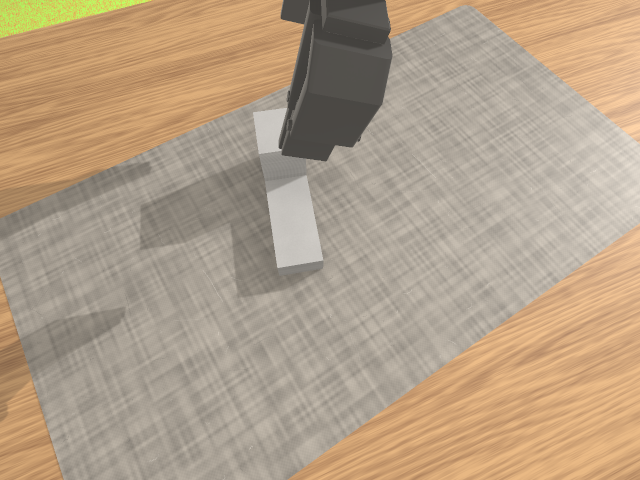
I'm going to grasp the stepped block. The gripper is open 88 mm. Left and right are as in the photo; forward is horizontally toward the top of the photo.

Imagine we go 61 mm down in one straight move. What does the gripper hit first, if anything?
The stepped block
